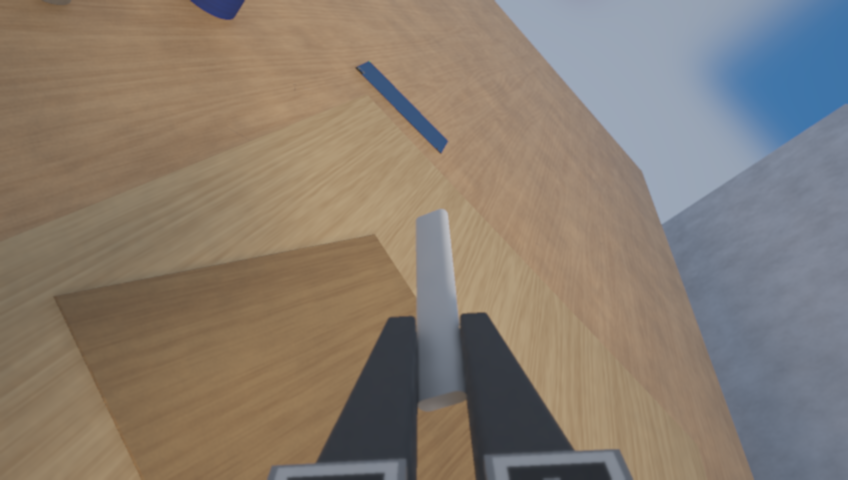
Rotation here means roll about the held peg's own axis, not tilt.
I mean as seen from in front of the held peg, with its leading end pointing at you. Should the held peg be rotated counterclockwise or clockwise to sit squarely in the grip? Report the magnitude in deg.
21° counterclockwise
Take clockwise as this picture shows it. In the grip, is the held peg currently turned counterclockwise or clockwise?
counterclockwise
